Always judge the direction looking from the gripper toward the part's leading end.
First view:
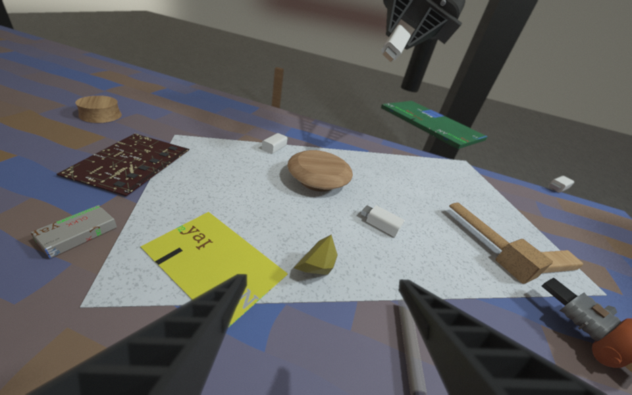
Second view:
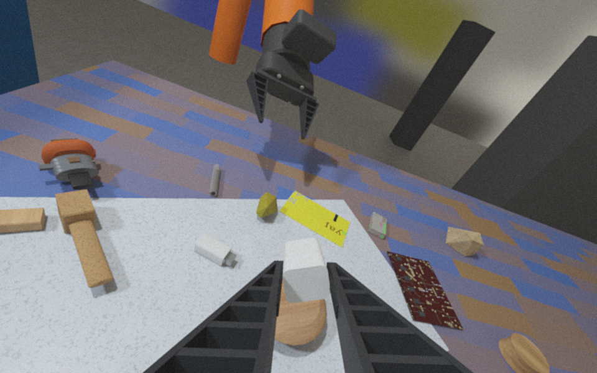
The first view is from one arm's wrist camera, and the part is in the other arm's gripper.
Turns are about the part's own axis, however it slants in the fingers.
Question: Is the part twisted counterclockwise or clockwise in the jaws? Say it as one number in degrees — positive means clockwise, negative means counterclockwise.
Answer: -10
